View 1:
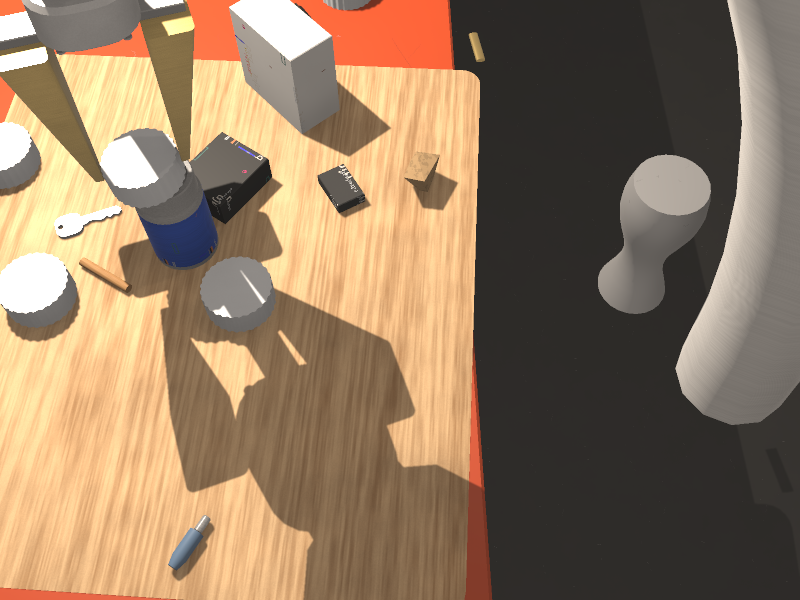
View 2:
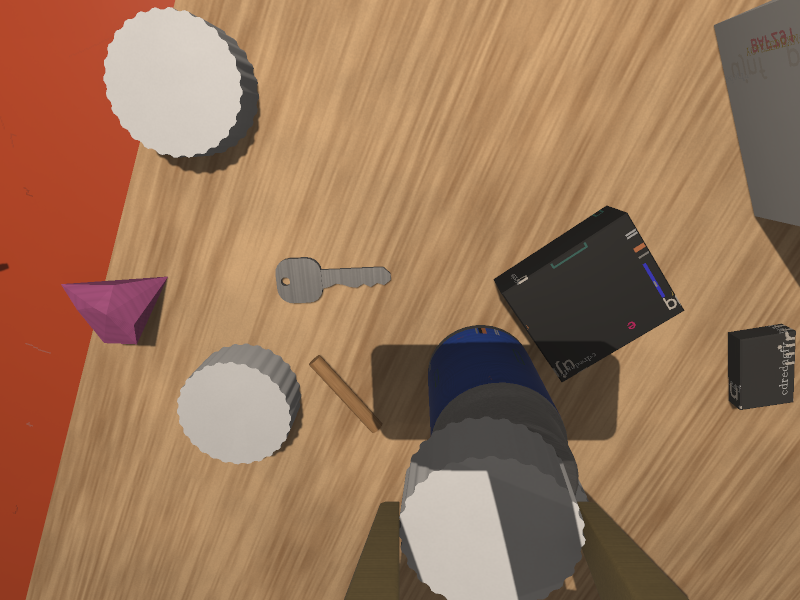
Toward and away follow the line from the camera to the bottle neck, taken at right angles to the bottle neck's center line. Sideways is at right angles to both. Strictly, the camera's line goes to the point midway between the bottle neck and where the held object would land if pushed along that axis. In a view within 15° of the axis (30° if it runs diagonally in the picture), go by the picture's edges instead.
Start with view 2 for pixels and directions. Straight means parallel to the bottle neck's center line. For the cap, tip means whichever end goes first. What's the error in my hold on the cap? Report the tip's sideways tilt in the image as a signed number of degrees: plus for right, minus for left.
3.5°
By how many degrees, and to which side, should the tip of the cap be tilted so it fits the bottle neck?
3.5° to the left
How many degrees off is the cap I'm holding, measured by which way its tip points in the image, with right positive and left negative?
3.5°
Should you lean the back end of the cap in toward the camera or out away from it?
away
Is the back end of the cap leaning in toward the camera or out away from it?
toward
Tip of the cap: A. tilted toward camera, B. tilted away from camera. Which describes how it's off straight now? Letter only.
B
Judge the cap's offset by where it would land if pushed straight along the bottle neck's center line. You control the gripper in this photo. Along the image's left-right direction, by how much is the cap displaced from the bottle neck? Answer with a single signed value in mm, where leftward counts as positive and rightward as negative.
+7.5 mm
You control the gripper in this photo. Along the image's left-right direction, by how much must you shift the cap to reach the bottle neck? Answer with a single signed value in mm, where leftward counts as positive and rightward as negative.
-7.5 mm
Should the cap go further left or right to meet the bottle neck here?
right
